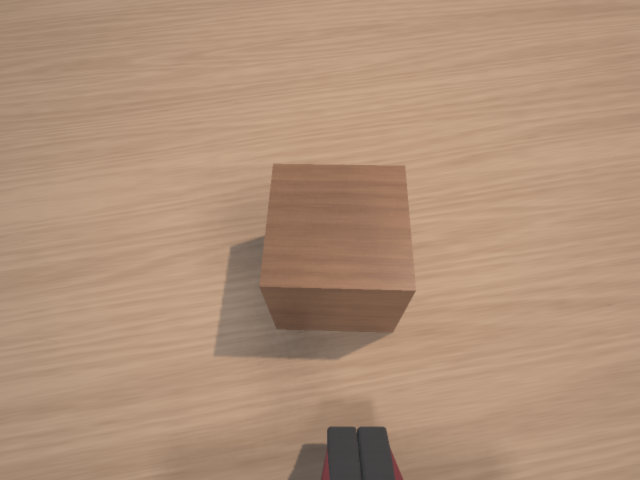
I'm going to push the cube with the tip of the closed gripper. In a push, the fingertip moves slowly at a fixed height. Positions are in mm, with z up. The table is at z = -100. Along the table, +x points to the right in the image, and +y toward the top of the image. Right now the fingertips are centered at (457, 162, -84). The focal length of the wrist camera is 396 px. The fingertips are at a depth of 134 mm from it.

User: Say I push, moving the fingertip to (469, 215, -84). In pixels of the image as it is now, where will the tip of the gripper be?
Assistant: (381, 292)

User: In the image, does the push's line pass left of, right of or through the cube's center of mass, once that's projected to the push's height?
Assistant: Right of it

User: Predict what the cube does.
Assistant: It slides, and turns counterclockwise by about 15° (seen from above).

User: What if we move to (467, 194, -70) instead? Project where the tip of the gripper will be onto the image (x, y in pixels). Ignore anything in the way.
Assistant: (385, 335)

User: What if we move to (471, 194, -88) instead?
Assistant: (389, 346)

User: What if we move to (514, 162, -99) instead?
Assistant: (508, 440)

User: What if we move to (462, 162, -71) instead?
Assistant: (378, 437)

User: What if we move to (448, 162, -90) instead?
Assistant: (332, 439)

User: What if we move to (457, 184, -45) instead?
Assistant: (362, 346)
